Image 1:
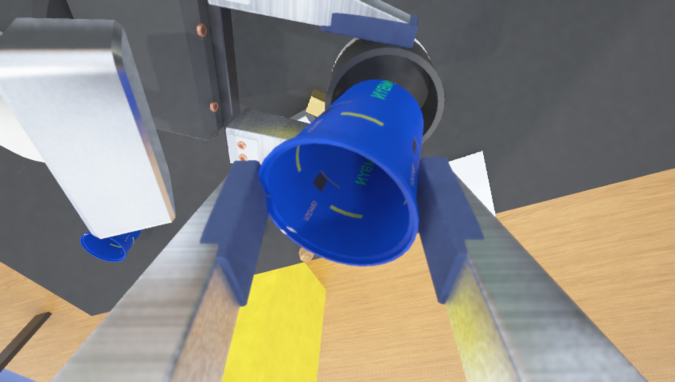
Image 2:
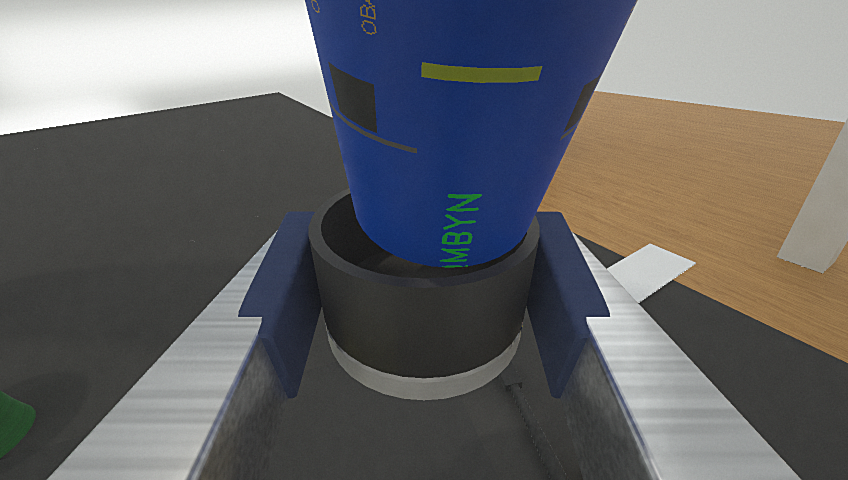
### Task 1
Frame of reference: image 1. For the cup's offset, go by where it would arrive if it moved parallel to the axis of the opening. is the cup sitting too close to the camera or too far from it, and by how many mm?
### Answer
too far from the camera, 3.4 mm
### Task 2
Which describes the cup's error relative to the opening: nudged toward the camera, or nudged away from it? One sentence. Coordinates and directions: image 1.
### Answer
It's nudged away from the camera.
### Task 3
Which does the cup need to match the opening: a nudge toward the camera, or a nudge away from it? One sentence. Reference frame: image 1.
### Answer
It needs a nudge toward the camera.
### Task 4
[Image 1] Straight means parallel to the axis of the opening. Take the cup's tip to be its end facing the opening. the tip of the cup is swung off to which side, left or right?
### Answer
right
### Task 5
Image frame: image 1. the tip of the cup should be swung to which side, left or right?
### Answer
left
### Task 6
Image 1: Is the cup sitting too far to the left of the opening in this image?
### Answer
Yes
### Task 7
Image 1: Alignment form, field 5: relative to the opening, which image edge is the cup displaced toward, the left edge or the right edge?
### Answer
Left edge
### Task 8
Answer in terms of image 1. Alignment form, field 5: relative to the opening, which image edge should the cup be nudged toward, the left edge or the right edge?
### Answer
Right edge
